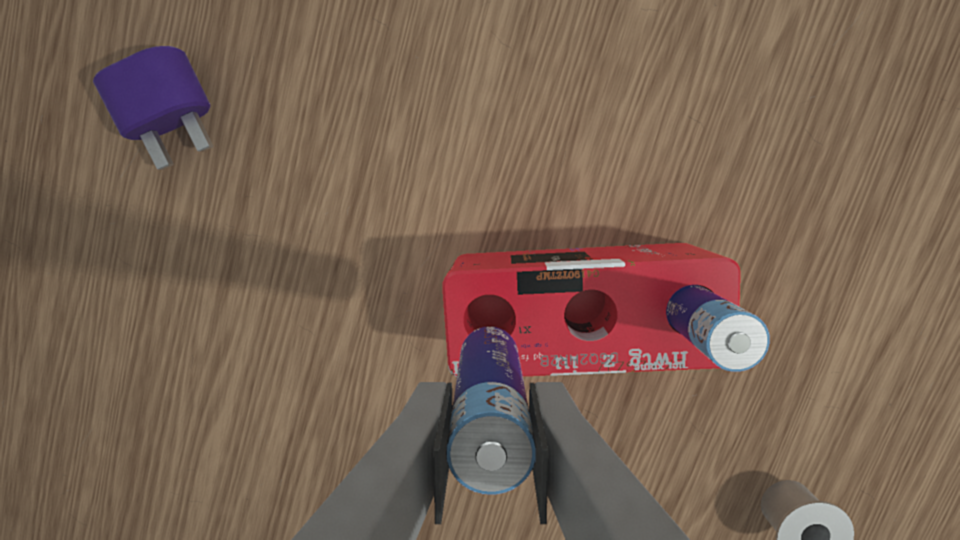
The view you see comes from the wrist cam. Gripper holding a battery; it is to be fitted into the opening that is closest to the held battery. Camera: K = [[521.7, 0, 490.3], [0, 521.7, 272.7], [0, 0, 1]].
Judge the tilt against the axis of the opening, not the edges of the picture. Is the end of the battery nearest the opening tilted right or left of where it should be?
left

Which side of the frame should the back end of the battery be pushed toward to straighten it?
Left

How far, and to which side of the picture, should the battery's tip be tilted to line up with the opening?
2° to the right

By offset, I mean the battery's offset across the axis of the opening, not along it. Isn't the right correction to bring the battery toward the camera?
Yes

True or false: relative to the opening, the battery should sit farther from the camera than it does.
False

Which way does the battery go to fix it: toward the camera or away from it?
Toward the camera, 4 mm.

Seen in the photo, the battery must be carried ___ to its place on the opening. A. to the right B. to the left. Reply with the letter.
B

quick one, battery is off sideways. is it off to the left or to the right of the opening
to the right

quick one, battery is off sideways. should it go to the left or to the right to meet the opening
to the left
